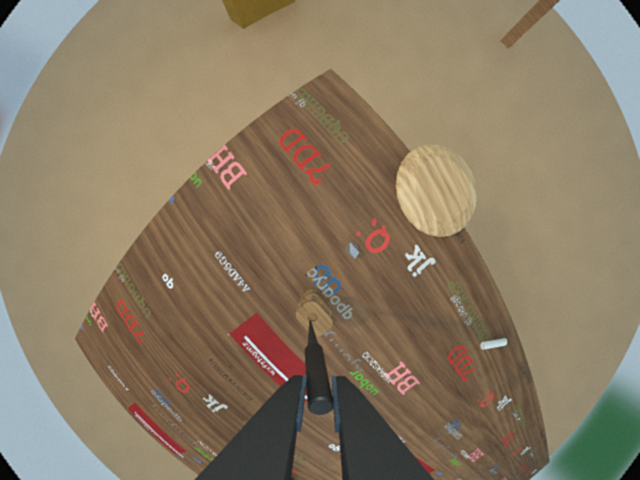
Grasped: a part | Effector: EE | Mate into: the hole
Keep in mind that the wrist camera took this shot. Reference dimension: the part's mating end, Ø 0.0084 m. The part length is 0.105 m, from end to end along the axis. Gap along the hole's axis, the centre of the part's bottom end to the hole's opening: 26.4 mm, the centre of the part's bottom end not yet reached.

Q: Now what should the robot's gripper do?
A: Swing the part's rear end 5° left, pivoting on its tip. Move the part 2 mm right and 7 mm away from the camera. Then push it straight in.
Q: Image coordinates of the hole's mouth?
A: [312, 317]
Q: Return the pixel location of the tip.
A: [310, 320]
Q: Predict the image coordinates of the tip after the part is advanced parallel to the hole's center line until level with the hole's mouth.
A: [311, 310]
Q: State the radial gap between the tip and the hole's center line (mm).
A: 7 mm
